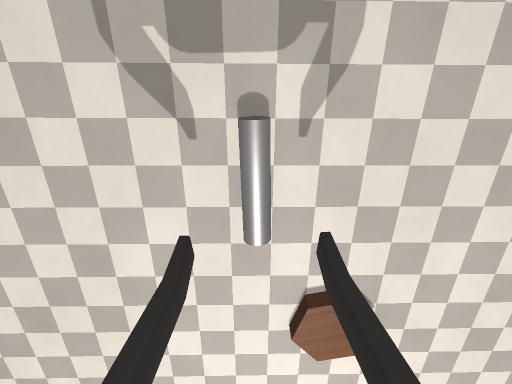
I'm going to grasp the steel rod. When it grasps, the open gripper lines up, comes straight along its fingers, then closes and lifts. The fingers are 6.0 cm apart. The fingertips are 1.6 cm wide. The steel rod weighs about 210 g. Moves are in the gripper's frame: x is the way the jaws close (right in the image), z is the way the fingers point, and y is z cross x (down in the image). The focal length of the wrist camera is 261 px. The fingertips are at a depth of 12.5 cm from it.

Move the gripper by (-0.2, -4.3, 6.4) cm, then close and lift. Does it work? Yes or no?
No

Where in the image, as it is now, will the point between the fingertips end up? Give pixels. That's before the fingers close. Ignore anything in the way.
(248, 107)
